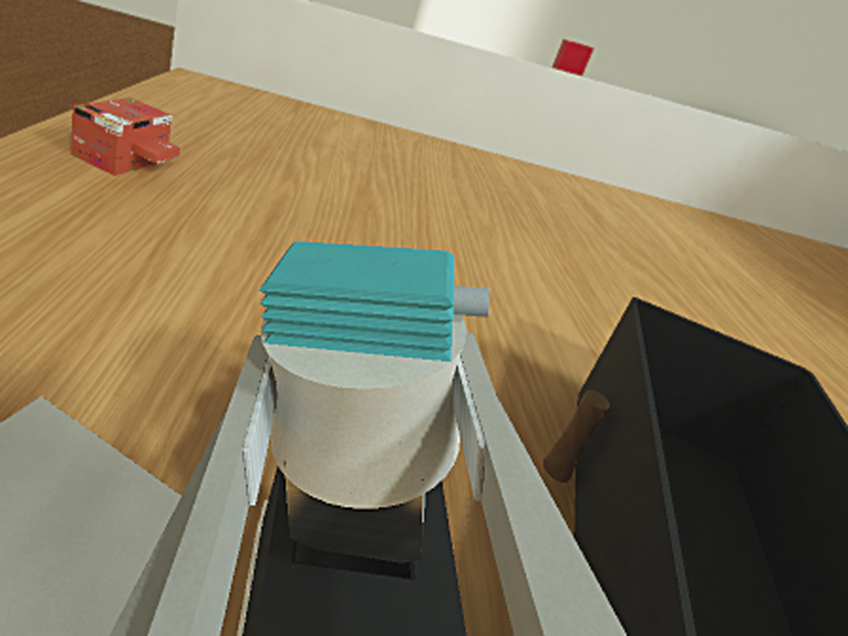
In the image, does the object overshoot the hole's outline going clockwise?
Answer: Yes.

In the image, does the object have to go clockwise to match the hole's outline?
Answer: No.

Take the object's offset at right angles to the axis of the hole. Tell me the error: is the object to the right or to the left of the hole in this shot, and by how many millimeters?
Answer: To the right, 3.2 millimeters

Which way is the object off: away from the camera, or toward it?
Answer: toward

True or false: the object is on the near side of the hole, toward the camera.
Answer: True

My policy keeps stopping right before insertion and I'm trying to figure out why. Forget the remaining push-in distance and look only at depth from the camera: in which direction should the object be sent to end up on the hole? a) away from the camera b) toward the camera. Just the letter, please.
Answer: a

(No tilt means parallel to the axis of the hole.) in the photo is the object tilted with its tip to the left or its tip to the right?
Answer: right

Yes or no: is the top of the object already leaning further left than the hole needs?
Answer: yes

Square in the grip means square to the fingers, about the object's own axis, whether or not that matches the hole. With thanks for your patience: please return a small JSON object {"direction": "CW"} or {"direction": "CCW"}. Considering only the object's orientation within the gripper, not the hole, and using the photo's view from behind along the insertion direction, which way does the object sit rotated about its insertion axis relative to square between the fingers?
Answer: {"direction": "CW"}
